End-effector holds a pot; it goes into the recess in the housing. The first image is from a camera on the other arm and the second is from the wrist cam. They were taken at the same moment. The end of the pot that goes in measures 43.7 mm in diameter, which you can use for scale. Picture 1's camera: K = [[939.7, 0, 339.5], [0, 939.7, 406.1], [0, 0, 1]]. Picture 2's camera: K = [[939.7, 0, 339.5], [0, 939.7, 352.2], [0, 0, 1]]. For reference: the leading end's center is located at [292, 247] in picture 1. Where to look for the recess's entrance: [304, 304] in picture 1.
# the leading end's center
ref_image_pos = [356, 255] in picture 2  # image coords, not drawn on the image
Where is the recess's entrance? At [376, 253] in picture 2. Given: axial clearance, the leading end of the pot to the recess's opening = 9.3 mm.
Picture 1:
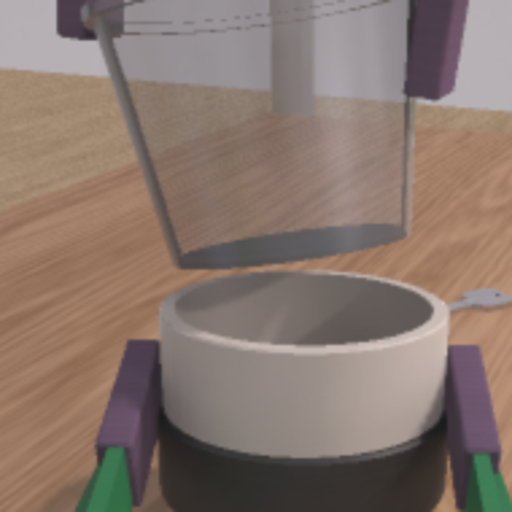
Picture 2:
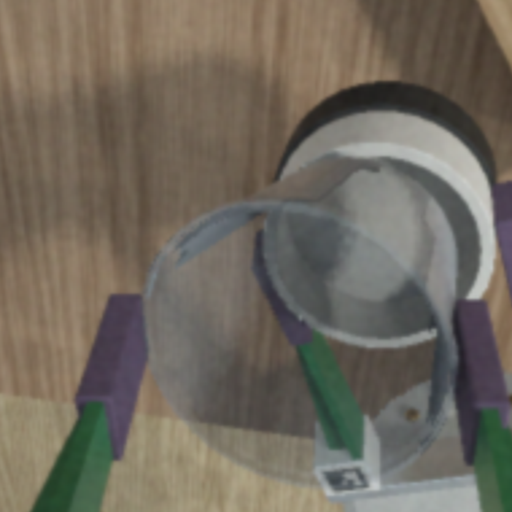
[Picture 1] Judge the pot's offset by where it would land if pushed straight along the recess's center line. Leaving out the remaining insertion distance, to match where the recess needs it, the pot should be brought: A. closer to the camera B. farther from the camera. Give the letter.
A
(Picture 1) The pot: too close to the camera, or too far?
Too far
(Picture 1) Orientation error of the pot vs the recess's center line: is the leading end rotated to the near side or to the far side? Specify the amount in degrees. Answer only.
near side, 6 degrees
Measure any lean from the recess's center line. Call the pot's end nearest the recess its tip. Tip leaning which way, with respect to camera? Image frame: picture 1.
Toward the camera.
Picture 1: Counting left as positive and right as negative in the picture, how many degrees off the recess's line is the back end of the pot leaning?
8°
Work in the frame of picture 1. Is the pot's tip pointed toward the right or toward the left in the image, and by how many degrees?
Toward the right, 8°
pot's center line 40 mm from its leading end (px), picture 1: [258, 13]
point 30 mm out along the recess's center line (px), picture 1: [305, 133]
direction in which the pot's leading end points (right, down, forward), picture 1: [0.13, 0.95, 0.28]
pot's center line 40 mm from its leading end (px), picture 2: [297, 348]
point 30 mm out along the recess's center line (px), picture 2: [364, 326]
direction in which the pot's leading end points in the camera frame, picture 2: [0.28, -0.50, 0.82]
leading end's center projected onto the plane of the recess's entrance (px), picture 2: [360, 234]
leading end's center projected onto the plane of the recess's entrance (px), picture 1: [292, 296]
